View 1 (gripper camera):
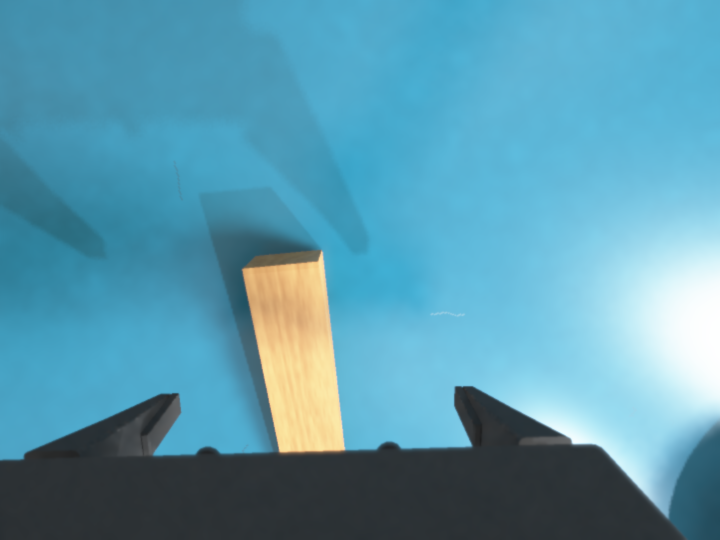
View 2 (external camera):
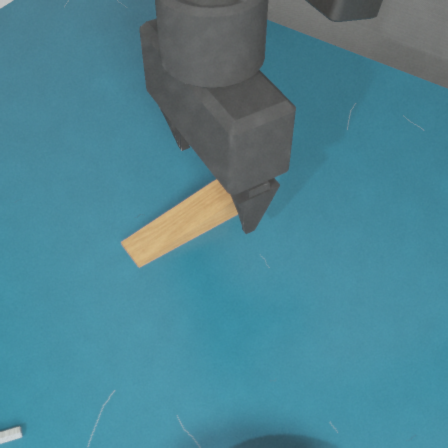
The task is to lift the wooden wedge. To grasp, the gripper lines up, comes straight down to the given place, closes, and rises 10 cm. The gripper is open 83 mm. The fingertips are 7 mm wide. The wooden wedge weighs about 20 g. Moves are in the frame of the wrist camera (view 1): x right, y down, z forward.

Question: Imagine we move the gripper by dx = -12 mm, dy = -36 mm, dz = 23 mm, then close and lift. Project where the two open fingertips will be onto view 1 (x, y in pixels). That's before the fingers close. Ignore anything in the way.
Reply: [172, 282] and [407, 278]

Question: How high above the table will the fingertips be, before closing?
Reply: 9 mm

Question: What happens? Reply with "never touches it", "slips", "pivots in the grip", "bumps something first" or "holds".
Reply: holds
